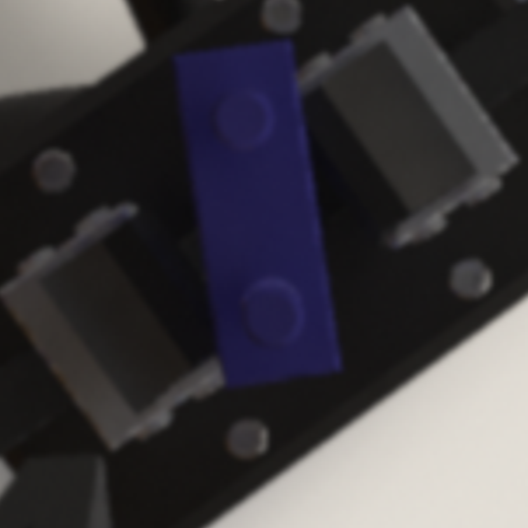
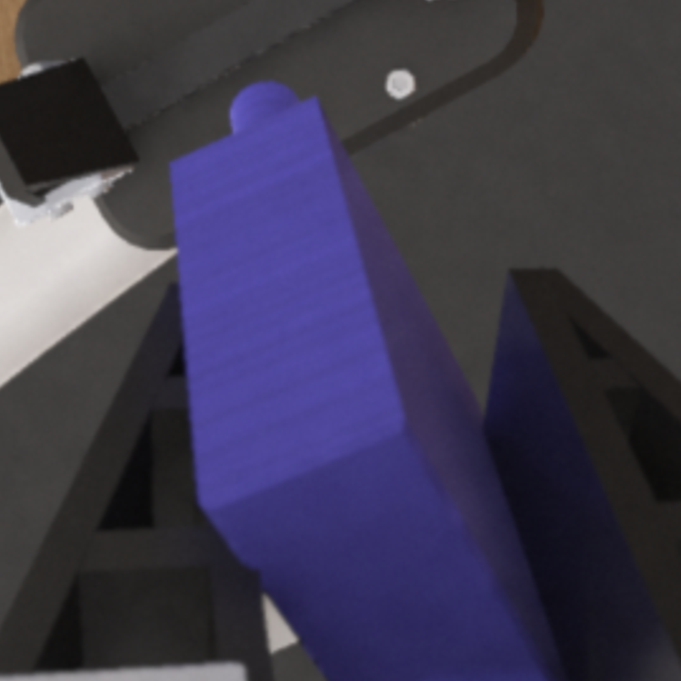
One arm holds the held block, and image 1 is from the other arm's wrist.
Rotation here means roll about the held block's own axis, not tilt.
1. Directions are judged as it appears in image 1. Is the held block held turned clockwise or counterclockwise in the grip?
Clockwise
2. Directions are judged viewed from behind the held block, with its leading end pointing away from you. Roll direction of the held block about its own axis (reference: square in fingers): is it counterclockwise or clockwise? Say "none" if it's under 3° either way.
Counterclockwise
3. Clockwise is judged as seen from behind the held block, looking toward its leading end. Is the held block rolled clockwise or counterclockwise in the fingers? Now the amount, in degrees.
26.7° counterclockwise
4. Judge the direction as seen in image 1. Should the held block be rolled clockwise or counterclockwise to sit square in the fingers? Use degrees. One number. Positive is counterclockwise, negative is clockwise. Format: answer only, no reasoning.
+26.7
